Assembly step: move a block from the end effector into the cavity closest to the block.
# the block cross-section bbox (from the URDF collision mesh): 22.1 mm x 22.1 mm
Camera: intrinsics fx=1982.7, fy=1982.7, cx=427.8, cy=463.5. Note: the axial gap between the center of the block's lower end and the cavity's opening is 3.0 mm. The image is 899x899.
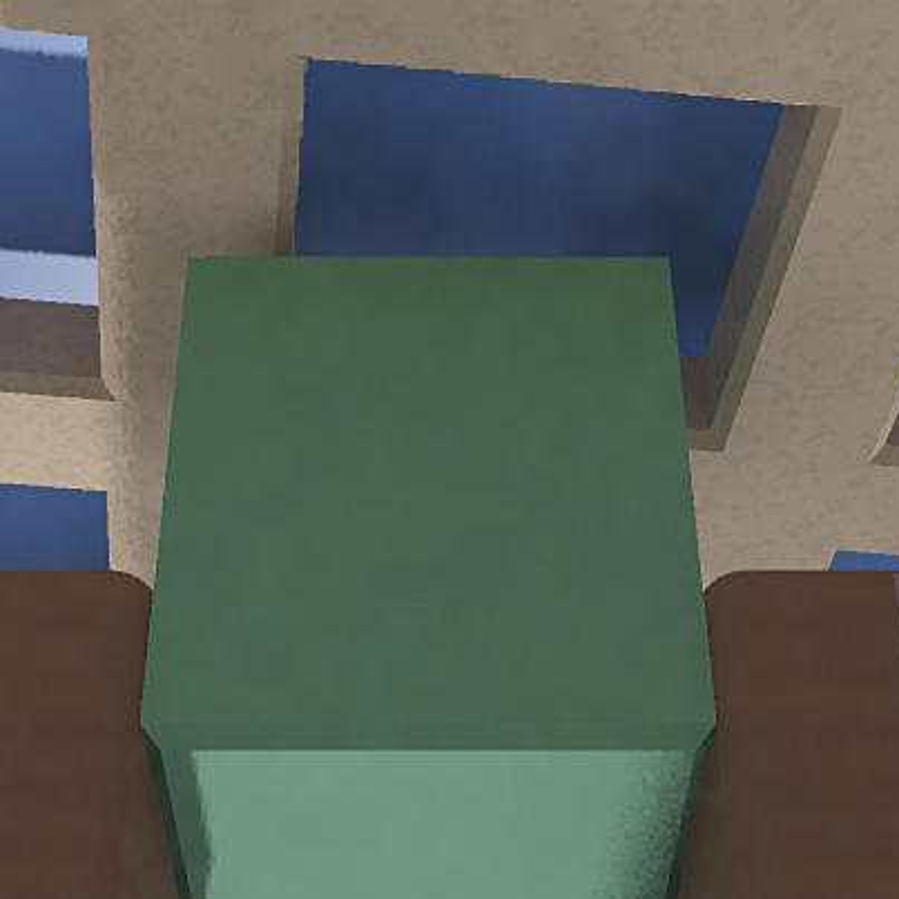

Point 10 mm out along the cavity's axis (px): [529, 432]
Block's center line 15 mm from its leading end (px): [428, 650]
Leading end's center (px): [428, 398]
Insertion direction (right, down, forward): [0.03, -0.78, 0.62]
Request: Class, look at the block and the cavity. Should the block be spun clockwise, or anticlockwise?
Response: clockwise
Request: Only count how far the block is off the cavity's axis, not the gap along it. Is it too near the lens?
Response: No
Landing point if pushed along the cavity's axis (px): [429, 354]
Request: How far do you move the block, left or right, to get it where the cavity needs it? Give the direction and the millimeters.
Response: 4.9 mm right
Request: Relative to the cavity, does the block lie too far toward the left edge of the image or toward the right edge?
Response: It lies too far toward the left edge.
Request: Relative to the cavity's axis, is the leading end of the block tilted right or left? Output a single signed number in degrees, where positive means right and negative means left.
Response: -1
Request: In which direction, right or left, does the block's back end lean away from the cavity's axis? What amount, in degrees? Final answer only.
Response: 1 degree right
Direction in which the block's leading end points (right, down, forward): [0.00, -0.79, 0.62]
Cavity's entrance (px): [528, 274]
